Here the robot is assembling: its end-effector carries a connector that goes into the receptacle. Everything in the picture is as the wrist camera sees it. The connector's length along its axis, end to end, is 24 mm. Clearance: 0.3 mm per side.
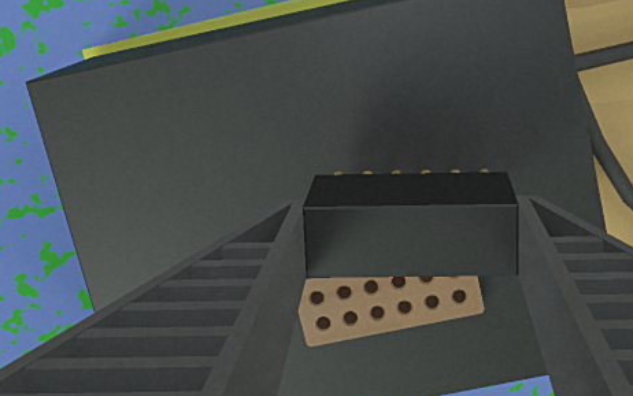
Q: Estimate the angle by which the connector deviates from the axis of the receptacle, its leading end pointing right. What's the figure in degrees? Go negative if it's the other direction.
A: 1

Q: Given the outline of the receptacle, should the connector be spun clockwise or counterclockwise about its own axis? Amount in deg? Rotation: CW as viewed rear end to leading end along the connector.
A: counterclockwise, 11°

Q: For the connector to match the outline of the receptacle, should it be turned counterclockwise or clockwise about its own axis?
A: counterclockwise

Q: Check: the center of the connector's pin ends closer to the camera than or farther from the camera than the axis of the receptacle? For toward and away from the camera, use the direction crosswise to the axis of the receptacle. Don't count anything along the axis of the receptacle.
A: closer

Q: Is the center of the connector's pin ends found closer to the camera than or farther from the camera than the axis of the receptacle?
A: closer

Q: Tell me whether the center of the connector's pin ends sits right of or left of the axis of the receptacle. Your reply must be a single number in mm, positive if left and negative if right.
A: -4

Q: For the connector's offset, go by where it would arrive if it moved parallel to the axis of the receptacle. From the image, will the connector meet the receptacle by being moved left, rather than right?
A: Yes

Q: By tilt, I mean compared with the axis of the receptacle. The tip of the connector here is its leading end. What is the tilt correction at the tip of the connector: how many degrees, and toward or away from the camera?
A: 2° away from the camera

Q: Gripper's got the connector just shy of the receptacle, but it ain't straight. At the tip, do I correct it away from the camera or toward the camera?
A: Away

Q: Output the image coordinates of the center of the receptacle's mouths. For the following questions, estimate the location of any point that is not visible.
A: [388, 297]

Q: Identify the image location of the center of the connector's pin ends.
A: [411, 189]

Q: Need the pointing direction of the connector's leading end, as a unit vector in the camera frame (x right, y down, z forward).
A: [0.03, -0.20, 0.98]

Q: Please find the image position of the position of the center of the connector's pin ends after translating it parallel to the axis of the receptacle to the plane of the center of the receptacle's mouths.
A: [411, 186]

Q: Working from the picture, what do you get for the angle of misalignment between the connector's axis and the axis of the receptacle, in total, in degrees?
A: 2°
